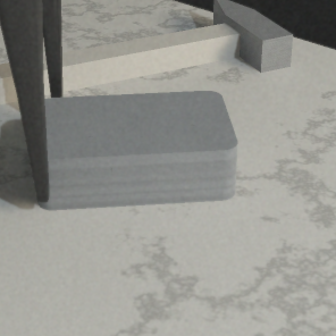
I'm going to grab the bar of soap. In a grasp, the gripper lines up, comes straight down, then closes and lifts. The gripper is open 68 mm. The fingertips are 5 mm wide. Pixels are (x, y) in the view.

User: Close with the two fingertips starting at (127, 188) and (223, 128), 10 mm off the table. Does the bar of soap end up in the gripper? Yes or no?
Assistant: No
